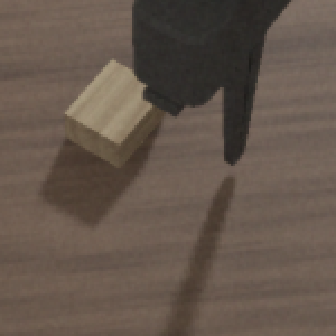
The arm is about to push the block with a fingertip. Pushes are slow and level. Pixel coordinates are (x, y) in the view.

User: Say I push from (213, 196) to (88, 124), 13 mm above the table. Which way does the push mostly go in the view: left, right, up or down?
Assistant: left

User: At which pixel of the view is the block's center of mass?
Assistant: (115, 113)

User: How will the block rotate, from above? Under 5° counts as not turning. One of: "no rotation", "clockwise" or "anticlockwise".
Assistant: clockwise
